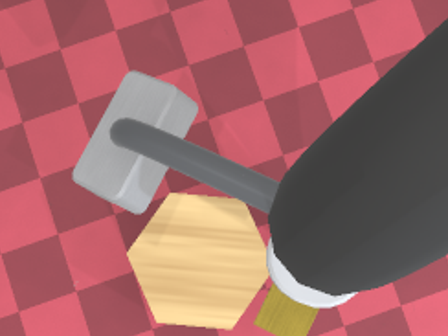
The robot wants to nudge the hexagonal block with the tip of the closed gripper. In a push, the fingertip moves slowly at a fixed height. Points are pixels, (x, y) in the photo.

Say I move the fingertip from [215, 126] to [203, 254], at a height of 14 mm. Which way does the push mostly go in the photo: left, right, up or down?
down

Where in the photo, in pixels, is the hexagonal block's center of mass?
[202, 261]

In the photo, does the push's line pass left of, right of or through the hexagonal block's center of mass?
Through it

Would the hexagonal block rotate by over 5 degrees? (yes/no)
no
